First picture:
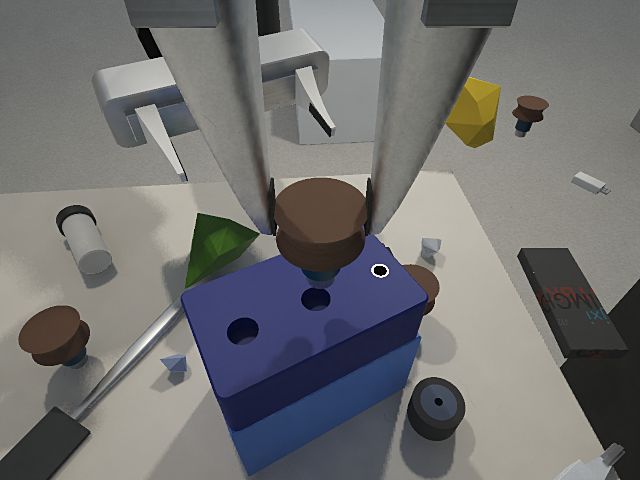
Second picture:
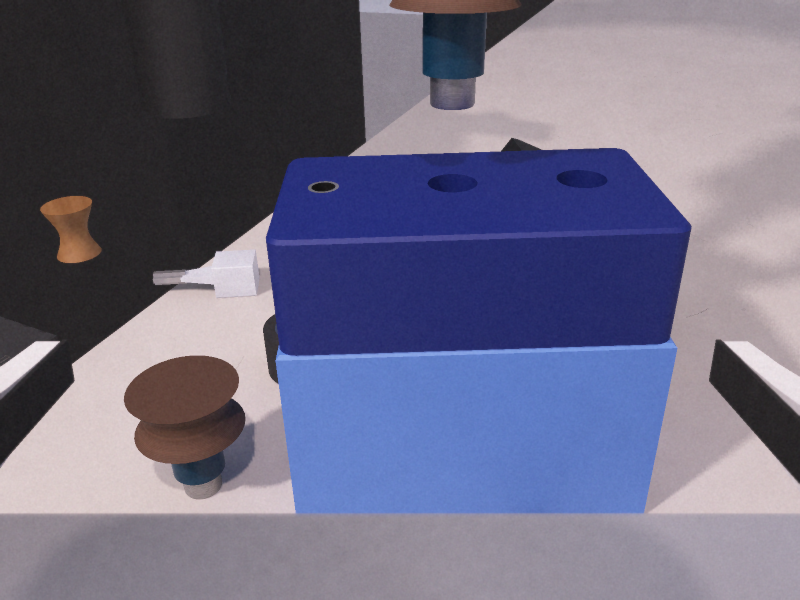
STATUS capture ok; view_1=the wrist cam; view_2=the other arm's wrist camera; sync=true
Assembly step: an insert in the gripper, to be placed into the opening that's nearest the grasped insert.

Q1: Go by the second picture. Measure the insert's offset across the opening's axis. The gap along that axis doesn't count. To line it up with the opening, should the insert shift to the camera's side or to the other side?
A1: the camera's side
